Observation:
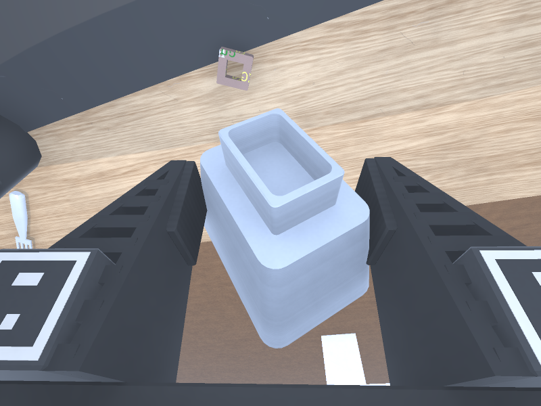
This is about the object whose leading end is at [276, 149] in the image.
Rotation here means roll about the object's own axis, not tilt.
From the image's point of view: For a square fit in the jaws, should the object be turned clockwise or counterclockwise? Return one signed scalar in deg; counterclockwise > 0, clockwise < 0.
-31
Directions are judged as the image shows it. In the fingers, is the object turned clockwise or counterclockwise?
Counterclockwise
